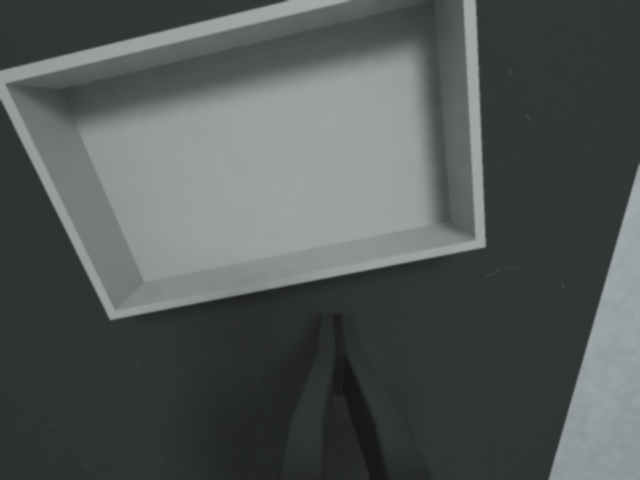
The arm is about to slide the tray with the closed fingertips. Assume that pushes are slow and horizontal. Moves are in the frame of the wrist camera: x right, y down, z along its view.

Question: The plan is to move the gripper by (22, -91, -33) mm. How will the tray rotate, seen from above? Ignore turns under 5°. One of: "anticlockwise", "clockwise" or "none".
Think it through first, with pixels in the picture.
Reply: The push goes from (335, 332) to (391, 136).
In the picture, it goes mostly up.
The center of mass is at (268, 161).
The push's line passes right of the center of mass.
Pushing up, right of the center of mass, turns it counterclockwise.
Answer: anticlockwise
